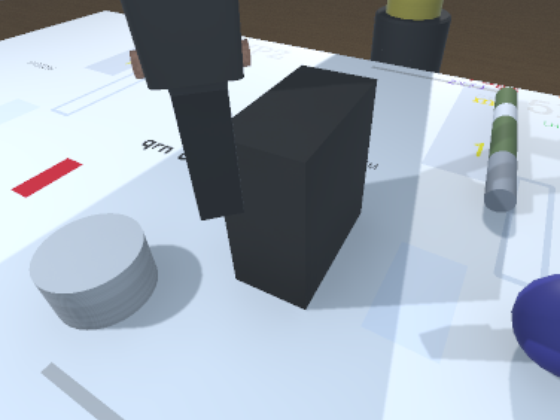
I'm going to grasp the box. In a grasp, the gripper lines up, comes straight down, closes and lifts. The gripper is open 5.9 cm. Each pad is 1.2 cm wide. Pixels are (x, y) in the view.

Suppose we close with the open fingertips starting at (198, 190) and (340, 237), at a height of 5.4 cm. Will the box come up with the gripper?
Yes.
